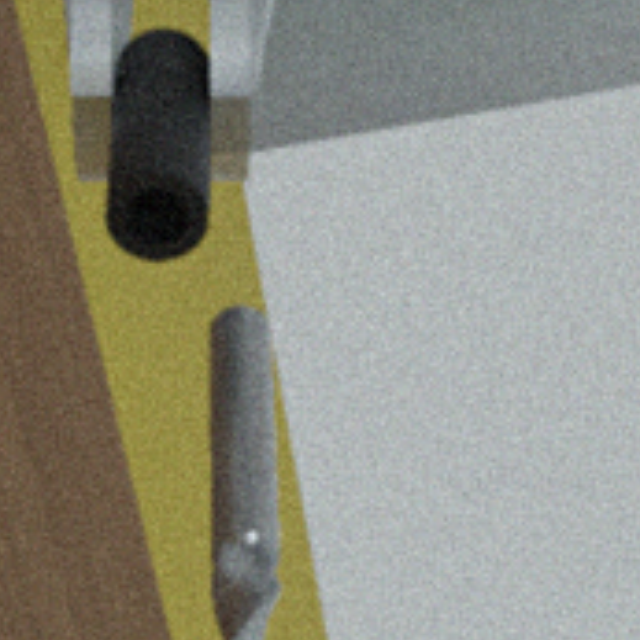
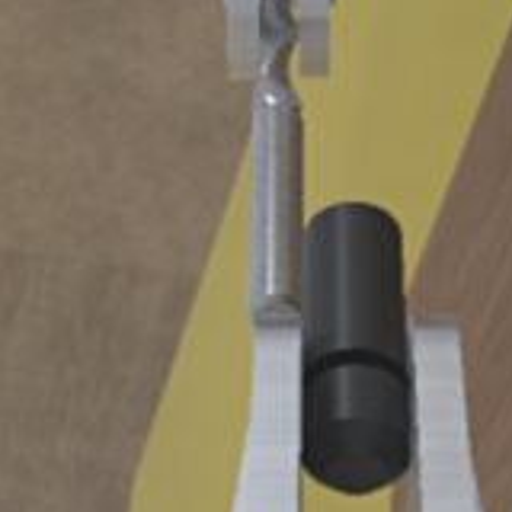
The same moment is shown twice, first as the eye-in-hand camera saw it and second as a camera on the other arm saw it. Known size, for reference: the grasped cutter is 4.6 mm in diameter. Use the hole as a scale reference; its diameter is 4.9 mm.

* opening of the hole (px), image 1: (156,217)
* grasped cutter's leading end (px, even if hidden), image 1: (239,326)
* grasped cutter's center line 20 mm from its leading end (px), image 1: (243,499)
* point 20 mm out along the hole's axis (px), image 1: (148,376)
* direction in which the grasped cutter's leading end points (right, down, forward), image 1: [-0.01, -0.62, 0.78]
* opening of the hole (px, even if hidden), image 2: (353,238)
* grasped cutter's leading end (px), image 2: (276,319)
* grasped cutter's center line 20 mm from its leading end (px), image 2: (277,165)
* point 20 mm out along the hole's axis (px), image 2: (350,80)
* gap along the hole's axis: 1 mm
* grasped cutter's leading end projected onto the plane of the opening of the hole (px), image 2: (276,324)
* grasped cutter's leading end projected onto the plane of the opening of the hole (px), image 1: (239,322)

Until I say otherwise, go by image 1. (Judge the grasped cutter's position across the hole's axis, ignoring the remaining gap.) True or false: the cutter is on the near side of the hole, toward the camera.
False

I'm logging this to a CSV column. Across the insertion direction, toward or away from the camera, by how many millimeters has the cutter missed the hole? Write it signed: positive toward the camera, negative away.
-9

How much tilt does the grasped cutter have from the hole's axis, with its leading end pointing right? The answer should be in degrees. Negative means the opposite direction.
-1

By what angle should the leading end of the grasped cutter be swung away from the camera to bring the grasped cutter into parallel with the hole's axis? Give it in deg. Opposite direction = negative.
+2
